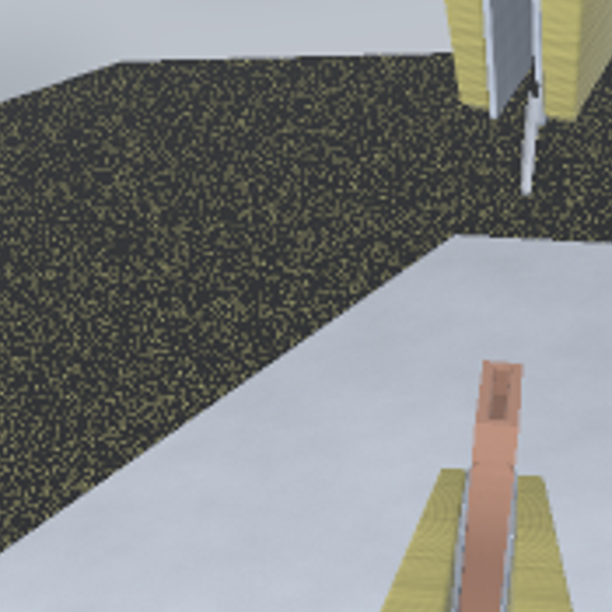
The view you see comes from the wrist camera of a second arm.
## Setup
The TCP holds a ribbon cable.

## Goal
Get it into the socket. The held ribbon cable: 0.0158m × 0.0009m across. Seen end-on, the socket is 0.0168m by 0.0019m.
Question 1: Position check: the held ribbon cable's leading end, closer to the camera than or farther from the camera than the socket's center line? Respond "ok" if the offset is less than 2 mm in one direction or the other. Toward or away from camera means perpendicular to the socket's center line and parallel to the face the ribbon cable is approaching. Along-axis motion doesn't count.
farther
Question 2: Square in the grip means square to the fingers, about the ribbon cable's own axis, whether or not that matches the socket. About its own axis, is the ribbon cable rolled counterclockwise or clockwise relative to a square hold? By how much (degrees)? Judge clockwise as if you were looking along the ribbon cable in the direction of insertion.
counterclockwise, 20.2°
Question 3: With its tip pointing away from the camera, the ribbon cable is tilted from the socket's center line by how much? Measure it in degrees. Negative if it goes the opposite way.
-6.3
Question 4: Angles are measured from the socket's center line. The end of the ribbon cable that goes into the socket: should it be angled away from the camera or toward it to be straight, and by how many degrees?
Away from the camera, 6.3°
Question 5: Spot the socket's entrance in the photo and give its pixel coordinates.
(500, 391)
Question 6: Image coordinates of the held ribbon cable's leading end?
(525, 185)
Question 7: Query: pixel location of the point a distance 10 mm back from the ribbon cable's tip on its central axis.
(533, 94)
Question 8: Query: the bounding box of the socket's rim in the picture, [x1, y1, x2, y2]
[489, 366, 509, 419]
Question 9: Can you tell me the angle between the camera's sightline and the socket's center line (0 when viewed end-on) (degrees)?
67.6°
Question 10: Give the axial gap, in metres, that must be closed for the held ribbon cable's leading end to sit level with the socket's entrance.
0.023 m
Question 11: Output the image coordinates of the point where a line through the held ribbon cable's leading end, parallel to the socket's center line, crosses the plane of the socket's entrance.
(507, 365)
